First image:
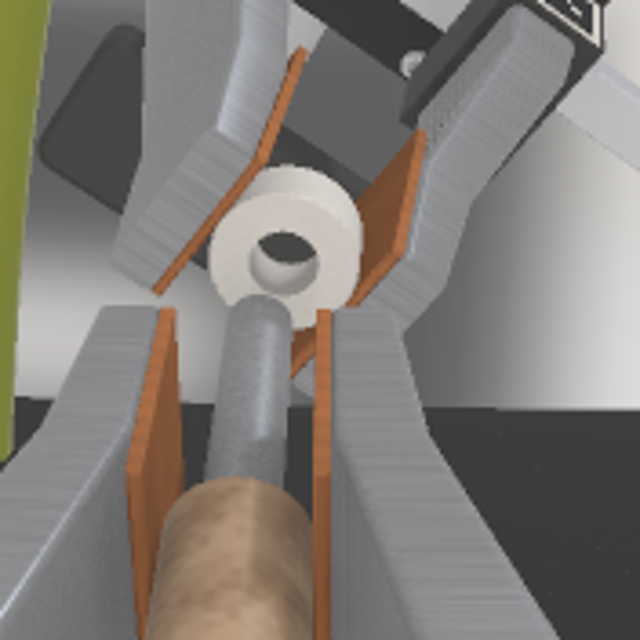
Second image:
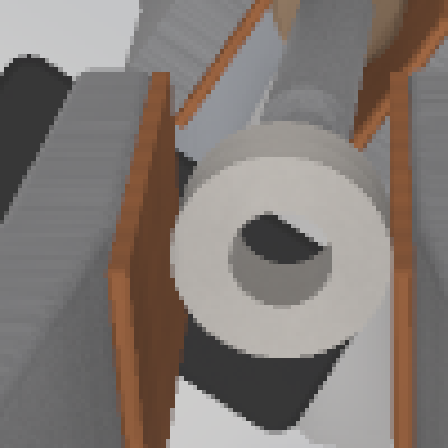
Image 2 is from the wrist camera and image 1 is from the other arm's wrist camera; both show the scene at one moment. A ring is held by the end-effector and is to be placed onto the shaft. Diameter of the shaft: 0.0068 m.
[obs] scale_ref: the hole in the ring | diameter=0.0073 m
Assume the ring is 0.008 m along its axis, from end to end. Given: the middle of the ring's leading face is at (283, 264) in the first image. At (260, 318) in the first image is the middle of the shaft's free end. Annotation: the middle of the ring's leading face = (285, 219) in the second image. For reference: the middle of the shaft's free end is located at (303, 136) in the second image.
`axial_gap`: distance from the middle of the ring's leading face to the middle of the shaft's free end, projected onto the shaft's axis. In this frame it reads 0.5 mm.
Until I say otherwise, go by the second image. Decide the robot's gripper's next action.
Swing the ring's rear end 3° to the left, pivoting on its leading end. Move the ring 6.5 mm nearer to the camera. Then slide it straight on.
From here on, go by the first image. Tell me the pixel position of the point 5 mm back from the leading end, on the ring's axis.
(287, 244)
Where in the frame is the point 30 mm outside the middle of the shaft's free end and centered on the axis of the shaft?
(271, 205)
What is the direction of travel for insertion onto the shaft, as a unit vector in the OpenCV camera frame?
[0.00, 0.36, -0.93]
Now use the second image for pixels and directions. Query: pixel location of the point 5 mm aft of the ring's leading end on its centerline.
(282, 245)
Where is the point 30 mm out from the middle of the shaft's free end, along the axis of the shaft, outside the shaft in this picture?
(262, 291)
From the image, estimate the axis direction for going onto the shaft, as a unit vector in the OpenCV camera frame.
[0.03, -0.17, 0.98]
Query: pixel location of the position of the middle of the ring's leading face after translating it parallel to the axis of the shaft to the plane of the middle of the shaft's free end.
(286, 217)
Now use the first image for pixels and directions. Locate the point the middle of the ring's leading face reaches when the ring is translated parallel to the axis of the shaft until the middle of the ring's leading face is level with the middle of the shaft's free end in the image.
(283, 266)
